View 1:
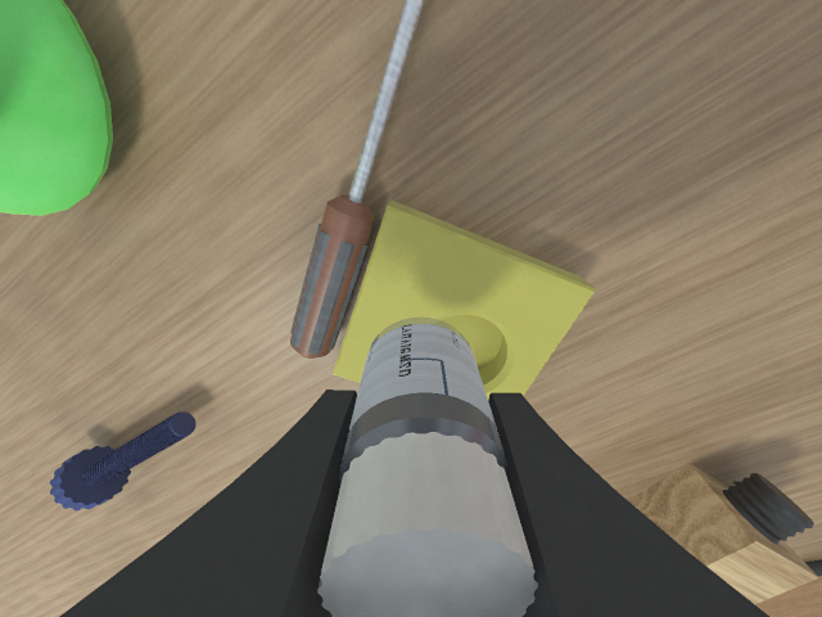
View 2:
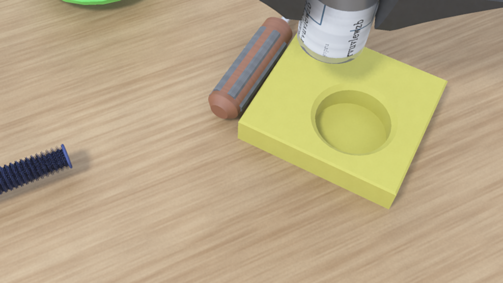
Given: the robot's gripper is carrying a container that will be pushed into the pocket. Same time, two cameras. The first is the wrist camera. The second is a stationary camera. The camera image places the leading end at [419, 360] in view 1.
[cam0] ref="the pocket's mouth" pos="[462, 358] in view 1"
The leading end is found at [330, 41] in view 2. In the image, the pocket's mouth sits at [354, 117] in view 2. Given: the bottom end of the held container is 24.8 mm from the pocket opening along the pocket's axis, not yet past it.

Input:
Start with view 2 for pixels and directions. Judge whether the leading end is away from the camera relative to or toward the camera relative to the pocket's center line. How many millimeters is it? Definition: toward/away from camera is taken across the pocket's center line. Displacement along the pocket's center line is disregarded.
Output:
away, 13 mm

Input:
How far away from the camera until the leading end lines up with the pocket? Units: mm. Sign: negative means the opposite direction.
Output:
-13

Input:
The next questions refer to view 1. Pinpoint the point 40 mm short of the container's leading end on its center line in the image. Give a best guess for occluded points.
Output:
[425, 532]

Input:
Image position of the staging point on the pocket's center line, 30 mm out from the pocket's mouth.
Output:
[475, 426]

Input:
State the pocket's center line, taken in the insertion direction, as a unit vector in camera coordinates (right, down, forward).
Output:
[0.03, -0.45, 0.89]

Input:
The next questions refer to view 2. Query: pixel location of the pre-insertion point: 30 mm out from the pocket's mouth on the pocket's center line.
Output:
[369, 69]

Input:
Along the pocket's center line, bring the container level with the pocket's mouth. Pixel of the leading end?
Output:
[321, 82]

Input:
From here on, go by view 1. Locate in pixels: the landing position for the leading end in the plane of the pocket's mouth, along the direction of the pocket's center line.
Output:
[421, 315]

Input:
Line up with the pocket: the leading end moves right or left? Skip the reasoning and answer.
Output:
right

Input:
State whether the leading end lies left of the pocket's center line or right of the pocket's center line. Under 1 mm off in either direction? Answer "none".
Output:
left
